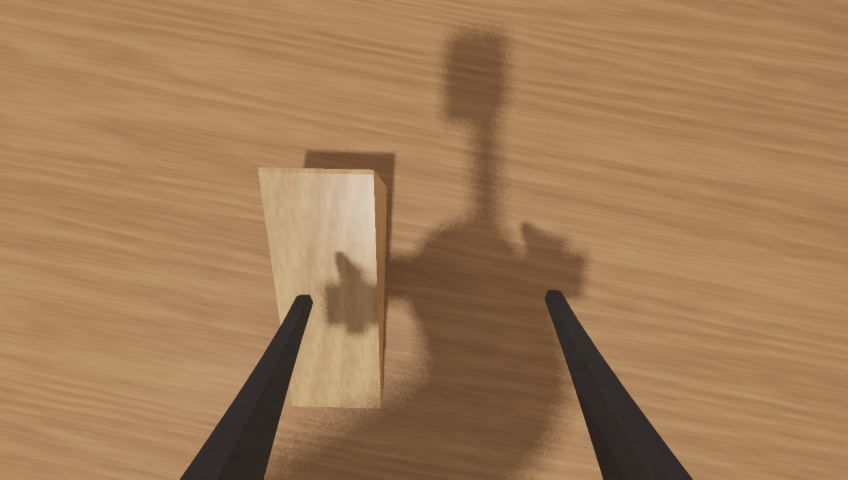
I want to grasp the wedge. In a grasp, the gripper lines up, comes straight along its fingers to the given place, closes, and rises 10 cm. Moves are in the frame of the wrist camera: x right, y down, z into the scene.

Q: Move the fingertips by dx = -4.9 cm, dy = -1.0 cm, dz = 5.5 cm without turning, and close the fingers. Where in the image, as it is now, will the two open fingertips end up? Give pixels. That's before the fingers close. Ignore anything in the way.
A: (260, 260) and (411, 257)

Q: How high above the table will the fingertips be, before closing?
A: 0.2 cm

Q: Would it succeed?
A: Yes

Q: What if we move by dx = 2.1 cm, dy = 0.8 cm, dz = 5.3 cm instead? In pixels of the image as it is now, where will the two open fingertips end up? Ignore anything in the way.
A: (388, 293) and (542, 290)

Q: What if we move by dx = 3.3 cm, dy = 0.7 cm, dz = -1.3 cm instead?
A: (402, 331) and (672, 326)

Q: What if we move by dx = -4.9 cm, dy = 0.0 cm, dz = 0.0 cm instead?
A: (172, 297) and (405, 293)

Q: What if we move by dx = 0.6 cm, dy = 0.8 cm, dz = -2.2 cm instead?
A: (302, 343) and (603, 338)

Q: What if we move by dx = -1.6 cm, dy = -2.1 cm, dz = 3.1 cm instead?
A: (303, 238) and (482, 235)

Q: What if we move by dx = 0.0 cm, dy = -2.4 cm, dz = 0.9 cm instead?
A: (320, 230) and (535, 226)

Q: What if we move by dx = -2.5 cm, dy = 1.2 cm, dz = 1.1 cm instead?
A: (257, 323) and (468, 319)

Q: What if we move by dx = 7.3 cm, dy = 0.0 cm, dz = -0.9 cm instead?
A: (528, 304) and (789, 300)
